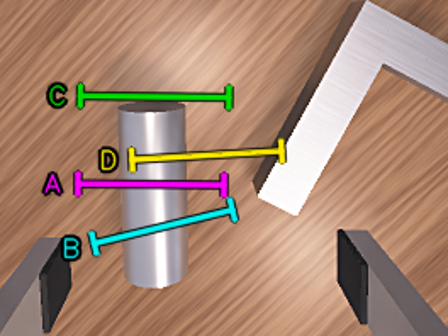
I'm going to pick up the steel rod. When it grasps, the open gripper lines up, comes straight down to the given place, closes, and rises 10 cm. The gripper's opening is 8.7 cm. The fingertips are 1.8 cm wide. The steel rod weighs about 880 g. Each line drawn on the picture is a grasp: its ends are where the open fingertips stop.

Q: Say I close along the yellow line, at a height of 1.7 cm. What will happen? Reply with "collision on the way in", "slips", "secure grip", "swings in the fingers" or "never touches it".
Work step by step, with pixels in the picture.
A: Open fingertips: [132, 159] and [281, 151]
Way in: a finger hits the steel rod at [127, 183].
Answer: collision on the way in
